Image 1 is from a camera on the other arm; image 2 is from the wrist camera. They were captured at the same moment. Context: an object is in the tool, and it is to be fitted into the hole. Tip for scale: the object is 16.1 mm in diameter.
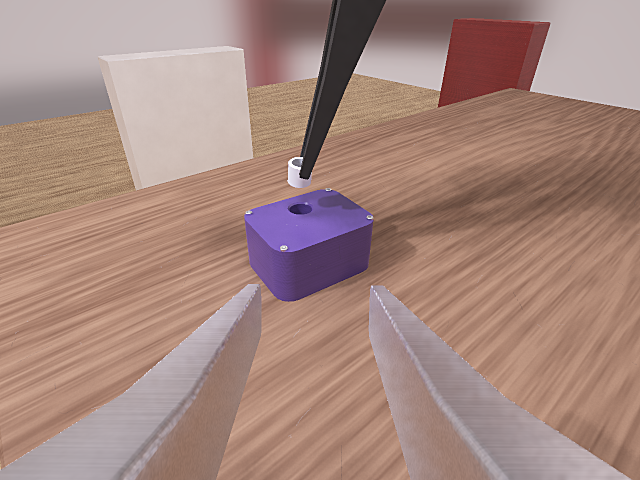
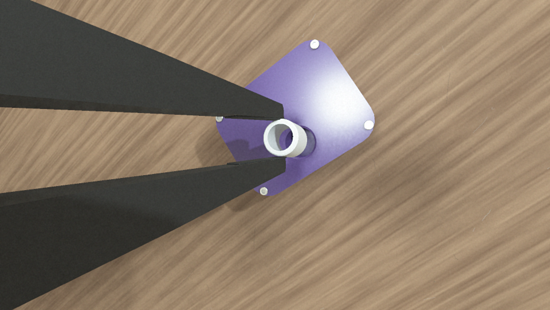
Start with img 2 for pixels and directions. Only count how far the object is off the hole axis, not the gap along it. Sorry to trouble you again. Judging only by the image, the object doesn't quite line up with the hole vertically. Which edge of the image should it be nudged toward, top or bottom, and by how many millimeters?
Bottom, 1.5 mm
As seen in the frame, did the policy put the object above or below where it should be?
Above
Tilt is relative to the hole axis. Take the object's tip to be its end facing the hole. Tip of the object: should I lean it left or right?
Left.
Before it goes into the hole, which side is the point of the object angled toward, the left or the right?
It's angled toward the right.
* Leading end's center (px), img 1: [299, 181]
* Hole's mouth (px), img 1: [300, 208]
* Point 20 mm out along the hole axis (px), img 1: [300, 182]
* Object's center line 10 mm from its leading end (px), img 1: [300, 168]
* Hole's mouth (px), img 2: [299, 142]
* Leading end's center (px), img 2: [290, 140]
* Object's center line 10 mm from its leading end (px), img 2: [283, 138]
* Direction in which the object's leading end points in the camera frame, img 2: [0.37, 0.05, 0.93]
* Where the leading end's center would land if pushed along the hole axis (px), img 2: [300, 139]
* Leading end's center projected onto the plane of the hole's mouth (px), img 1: [299, 209]
